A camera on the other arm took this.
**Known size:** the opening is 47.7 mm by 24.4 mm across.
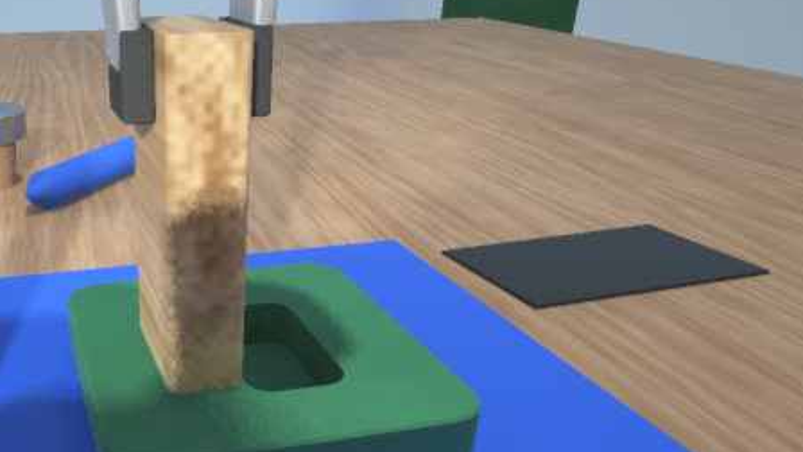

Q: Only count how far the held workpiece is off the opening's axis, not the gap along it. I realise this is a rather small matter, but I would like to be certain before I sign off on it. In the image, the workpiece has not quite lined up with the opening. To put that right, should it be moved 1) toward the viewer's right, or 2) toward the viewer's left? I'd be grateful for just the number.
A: 1

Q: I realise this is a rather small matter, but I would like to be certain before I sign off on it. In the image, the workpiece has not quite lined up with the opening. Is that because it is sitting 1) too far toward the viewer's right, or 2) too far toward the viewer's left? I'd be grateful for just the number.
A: 2

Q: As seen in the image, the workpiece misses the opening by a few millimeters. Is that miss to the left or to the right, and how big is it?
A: To the left, 20.8 mm

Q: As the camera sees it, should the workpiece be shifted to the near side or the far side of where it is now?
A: the far side

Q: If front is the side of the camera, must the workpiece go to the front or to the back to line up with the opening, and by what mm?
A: To the back, 6.6 mm.

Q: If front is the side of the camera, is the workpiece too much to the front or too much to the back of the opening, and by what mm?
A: Too much to the front, 6.6 mm.
